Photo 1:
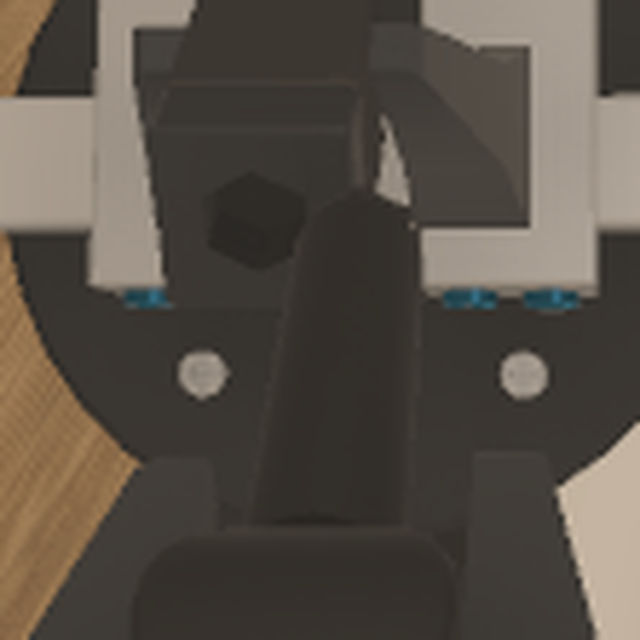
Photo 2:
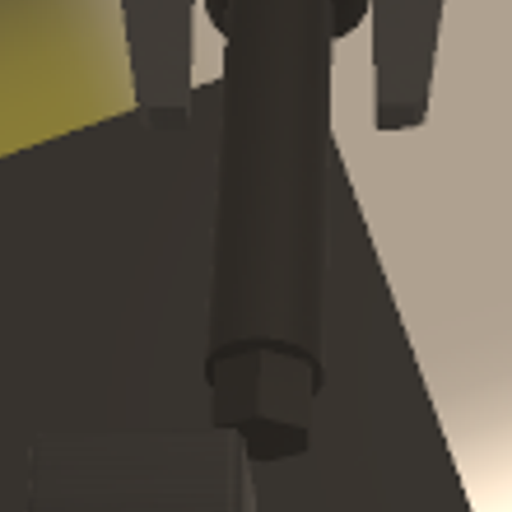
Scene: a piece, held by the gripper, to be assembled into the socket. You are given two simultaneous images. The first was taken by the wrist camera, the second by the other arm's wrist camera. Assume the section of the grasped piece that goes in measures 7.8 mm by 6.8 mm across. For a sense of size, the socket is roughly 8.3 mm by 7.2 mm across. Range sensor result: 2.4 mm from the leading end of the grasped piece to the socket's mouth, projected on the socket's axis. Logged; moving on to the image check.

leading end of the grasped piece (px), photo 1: (362, 232)
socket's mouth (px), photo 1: (255, 222)
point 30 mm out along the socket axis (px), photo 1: (186, 500)
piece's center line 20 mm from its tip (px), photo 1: (343, 394)
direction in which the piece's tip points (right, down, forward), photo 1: [0.02, -0.42, 0.91]
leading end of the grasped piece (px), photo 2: (261, 440)
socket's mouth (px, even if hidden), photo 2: (150, 470)
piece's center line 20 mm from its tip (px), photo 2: (271, 203)
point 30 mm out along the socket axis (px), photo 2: (164, 109)
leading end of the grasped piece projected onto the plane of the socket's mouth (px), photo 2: (261, 471)
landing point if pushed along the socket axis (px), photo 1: (365, 213)
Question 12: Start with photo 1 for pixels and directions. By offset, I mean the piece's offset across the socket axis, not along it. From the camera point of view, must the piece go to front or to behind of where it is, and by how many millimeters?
To behind, 2 mm
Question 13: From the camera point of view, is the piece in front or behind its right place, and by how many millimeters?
In front, 2 mm
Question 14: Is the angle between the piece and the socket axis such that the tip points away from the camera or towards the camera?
away
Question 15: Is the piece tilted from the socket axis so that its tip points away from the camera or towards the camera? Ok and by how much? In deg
4° away
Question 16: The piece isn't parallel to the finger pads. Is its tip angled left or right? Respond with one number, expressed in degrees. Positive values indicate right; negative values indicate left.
-2
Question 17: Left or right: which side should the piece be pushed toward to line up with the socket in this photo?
left
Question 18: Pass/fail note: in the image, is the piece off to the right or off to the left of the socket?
Off to the right
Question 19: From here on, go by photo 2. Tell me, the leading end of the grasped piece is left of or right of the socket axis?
right
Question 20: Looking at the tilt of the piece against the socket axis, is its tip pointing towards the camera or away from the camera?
towards
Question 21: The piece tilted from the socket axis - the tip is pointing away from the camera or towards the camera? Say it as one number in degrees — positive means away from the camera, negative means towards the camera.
-3
